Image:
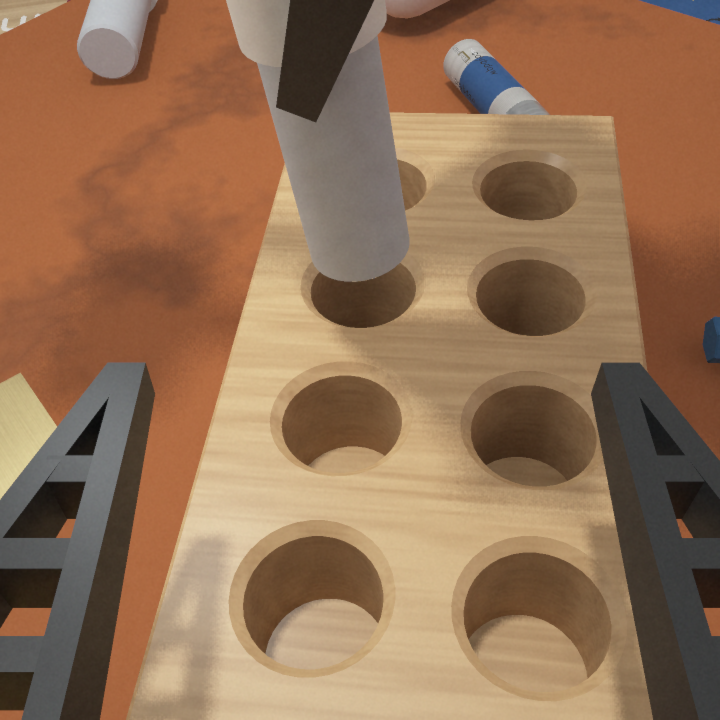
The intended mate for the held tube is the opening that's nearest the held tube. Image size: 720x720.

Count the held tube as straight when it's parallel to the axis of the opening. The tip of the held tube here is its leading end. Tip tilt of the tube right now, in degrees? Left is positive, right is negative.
-6.0°

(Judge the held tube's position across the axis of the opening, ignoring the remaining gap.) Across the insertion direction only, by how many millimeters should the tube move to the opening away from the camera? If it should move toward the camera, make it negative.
+1 mm

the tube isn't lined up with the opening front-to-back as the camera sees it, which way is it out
forward, toward the camera

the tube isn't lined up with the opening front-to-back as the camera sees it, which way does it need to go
back, away from the camera
